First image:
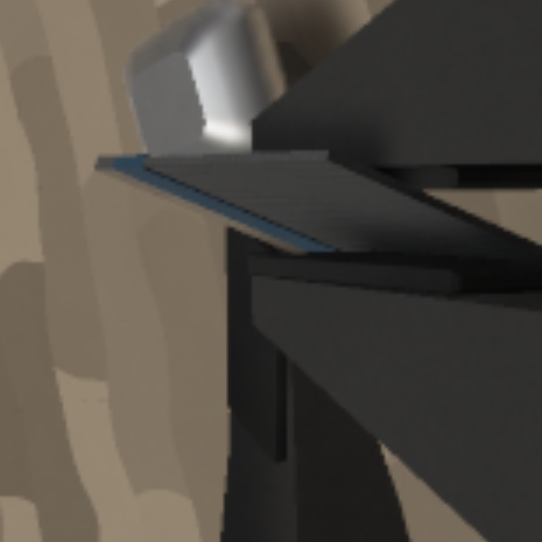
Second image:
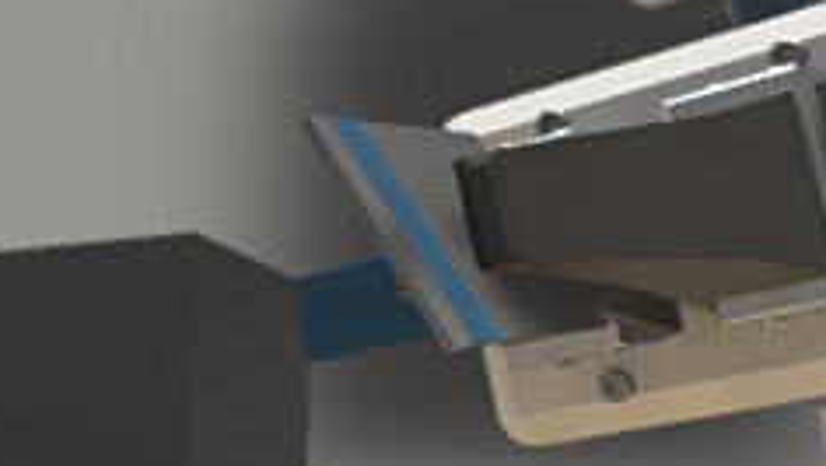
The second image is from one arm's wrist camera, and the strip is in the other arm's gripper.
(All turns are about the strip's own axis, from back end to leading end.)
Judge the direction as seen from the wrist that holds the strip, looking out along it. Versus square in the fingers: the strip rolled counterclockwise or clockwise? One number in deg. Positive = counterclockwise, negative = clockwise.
-22

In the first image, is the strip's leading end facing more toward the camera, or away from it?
away

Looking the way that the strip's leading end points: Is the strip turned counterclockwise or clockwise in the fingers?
clockwise

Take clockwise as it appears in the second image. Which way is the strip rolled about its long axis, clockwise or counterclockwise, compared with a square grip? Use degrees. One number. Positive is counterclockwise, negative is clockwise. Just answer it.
22
